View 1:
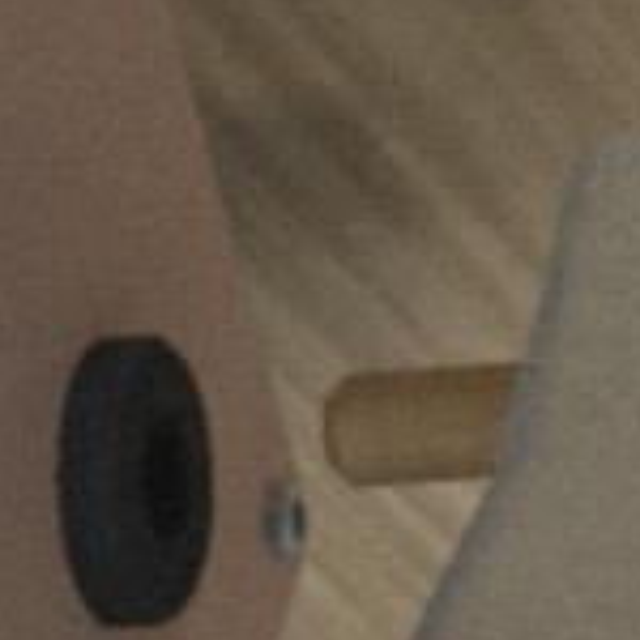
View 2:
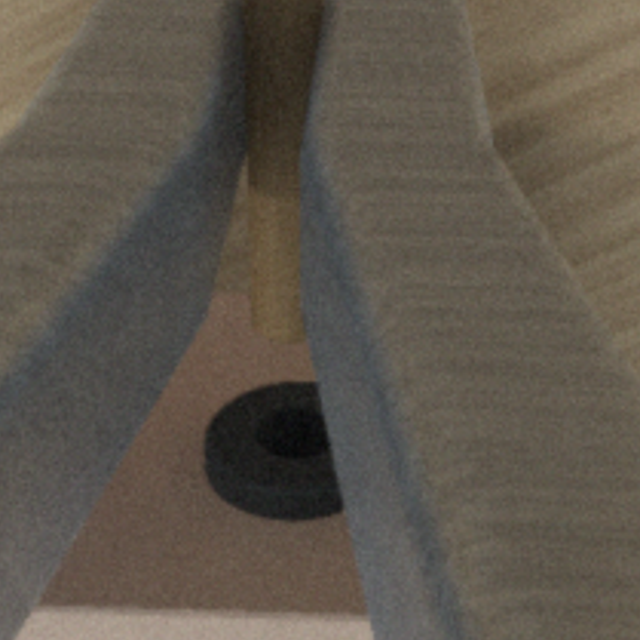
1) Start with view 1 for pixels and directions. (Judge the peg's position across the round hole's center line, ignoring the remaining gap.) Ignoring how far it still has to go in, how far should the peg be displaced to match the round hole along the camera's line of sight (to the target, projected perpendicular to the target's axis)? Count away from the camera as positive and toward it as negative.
-1.0 mm

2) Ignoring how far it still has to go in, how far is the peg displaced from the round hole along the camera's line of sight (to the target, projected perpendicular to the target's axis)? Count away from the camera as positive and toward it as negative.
+1.0 mm

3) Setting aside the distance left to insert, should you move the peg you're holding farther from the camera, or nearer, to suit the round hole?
Nearer

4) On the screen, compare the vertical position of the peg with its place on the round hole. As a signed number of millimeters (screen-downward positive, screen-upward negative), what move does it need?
+1.6 mm

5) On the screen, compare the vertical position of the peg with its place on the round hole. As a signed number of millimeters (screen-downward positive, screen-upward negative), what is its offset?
-1.6 mm

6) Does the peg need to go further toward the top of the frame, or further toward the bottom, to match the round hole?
Further toward the bottom
